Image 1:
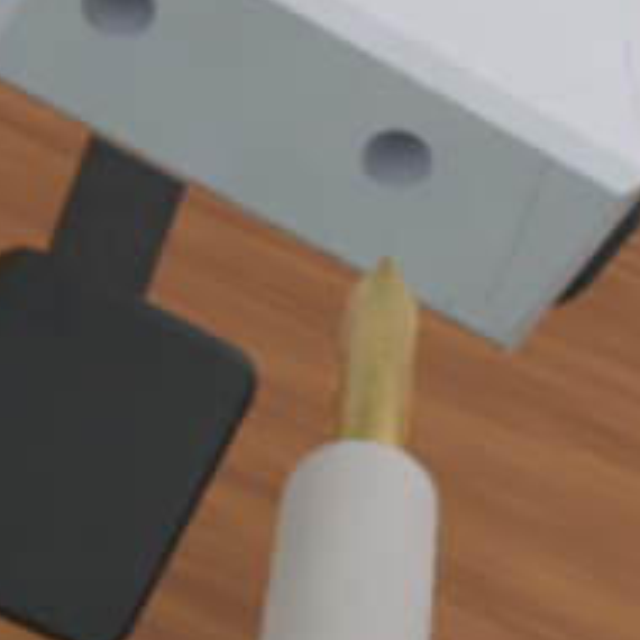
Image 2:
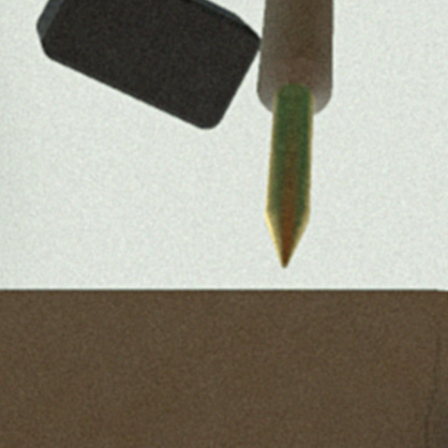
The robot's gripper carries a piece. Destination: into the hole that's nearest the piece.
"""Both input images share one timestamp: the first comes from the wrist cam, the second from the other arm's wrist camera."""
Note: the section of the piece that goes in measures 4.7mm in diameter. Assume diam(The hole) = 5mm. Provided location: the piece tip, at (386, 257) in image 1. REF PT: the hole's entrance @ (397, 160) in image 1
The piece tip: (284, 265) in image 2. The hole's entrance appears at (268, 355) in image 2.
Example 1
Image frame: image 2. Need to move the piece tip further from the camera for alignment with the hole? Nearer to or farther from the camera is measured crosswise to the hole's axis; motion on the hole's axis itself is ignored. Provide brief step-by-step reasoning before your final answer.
Image 2: leading end at (284, 265), hole at (268, 355)
Image 1: leading end at (386, 257), hole at (397, 160)
Let g be the gap along the axis, d the offset away from image 2's camera, and s the offset to the right in image 2
s ≈ 0.8 mm
In image 2 it looks 8.4 mm out along the axis: 0.8 g - 0.6 d = 8.4
In image 1 it looks 6.6 mm out along the axis: 0.55 g - 0.79 d + 0.26 s = 6.6
Solving: g = 9.3 mm, d = -1.6 mm
Final answer: yes
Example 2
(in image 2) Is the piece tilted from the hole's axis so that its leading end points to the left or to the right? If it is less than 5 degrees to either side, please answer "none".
none
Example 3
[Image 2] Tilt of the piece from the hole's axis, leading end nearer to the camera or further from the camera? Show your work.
Leading end at (284, 265)
30 mm back along its center line: (294, 84)
If it were straight, that would be at (301, 63)
The difference has a component of 20.9 px further from the camera
At about 6.57 px/mm, that's 20.9 / 6.57 = 3.2 mm
Its back end leans asin(3.2 / 30) = 6° that way, so its leading end points nearer to the camera
Final answer: nearer
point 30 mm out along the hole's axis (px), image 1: (358, 430)
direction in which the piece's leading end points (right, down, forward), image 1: [-0.05, -0.44, 0.89]
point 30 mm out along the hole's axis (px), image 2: (288, 129)
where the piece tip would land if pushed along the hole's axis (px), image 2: (277, 345)
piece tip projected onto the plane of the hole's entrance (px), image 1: (397, 181)
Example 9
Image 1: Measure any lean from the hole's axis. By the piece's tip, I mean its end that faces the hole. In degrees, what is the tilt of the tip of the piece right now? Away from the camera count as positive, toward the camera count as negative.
+6°
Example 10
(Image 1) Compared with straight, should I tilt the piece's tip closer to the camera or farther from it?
Closer to the camera.
